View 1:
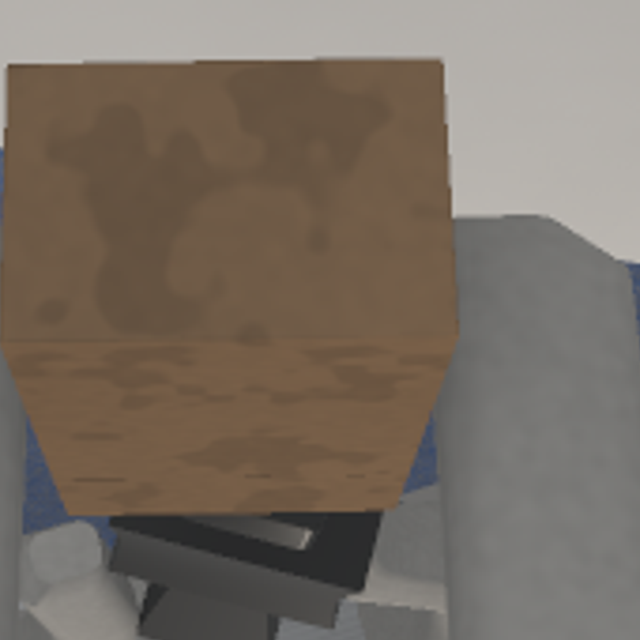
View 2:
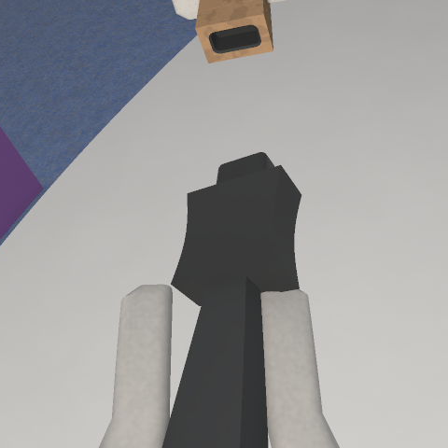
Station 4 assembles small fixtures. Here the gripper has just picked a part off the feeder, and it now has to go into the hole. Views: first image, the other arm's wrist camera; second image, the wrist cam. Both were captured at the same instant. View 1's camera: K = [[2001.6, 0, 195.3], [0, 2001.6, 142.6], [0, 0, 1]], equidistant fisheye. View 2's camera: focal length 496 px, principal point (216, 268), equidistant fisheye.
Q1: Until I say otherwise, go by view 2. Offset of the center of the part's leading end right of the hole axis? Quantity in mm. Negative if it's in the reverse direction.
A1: 2.4

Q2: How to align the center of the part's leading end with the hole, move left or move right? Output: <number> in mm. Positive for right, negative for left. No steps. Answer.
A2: -2.4

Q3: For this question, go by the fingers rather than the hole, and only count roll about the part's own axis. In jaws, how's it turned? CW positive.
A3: -31.2°

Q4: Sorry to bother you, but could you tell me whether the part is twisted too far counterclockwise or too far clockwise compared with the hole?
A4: Counterclockwise

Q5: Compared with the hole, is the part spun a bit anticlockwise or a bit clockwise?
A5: anticlockwise

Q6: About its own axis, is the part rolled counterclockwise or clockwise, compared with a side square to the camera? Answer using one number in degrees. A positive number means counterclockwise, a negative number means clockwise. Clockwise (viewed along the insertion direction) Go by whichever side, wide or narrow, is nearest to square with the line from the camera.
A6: 32.7

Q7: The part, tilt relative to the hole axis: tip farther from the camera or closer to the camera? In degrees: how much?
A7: closer, 1.1°

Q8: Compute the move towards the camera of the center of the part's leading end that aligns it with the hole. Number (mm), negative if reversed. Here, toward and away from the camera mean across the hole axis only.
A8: 3.1

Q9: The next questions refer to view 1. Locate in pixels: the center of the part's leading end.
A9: (257, 483)

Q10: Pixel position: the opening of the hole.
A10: (230, 408)

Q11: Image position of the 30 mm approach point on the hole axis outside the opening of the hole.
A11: (232, 547)

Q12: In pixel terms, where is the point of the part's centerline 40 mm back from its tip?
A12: (216, 598)

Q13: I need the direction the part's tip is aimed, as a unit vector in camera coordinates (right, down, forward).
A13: [0.05, -0.38, -0.92]

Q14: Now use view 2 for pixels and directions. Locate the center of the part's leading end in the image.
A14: (246, 165)

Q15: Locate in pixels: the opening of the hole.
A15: (235, 39)

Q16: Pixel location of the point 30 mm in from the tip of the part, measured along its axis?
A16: (226, 357)

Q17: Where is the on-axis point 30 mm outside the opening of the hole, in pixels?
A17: (230, 150)

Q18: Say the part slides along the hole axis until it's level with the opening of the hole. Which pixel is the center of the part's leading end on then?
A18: (247, 53)

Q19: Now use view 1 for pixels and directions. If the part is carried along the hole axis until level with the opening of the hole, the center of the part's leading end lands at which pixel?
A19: (264, 322)
